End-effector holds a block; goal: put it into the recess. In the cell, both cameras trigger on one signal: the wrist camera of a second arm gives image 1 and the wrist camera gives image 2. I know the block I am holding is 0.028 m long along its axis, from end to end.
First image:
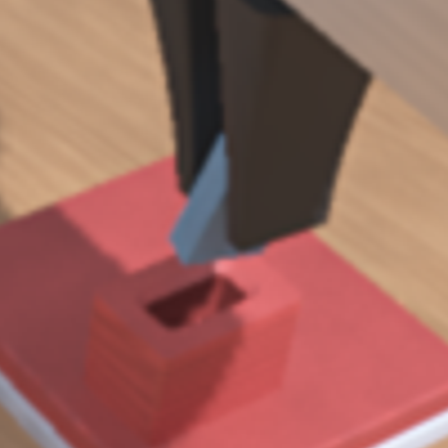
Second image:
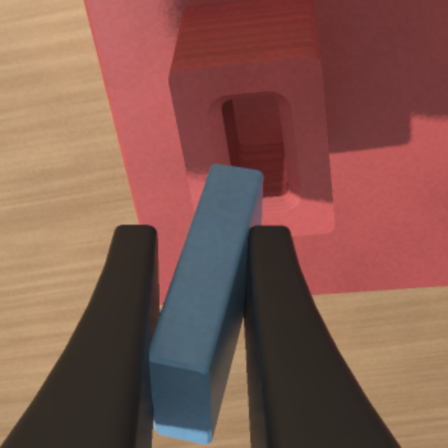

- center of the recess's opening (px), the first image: (197, 293)
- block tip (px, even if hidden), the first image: (214, 247)
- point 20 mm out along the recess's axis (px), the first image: (214, 199)
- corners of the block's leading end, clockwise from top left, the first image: (168, 239), (244, 229), (260, 254), (184, 265)
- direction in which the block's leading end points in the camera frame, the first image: [-0.22, 0.60, 0.77]
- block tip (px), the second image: (237, 208)
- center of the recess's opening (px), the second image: (255, 156)
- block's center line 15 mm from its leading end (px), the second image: (209, 303)
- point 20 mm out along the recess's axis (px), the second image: (253, 250)
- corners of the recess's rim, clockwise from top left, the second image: (219, 107), (277, 101), (289, 202), (235, 207)
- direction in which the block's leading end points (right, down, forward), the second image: [0.24, -0.67, 0.70]
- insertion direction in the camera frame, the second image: [0.06, -0.54, 0.84]
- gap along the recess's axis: 12 mm
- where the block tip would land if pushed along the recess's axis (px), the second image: (240, 156)
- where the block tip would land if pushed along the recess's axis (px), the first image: (205, 301)
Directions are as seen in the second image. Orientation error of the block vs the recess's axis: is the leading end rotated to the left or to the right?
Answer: right
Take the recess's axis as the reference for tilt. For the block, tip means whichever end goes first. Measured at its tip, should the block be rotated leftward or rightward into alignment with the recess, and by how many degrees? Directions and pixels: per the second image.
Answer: Leftward, 10°
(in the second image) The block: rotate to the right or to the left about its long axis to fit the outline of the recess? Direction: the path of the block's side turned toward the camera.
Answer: left
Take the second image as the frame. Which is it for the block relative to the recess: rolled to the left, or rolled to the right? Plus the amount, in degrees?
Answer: 9° right
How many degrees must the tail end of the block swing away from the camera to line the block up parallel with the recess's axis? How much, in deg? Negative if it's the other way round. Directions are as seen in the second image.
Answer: -11
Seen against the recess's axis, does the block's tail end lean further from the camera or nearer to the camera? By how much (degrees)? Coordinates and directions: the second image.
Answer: 11° further
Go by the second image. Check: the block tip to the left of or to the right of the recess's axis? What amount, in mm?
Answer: 2 mm left
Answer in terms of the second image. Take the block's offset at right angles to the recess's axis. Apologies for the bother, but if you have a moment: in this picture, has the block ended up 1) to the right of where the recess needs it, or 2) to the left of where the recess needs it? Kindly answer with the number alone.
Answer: 2
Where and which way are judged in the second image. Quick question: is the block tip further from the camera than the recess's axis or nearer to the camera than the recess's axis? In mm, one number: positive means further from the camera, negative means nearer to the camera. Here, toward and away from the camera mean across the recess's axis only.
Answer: 0
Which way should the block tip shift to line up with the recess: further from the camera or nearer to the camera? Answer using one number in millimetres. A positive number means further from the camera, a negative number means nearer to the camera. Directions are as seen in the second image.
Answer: 0
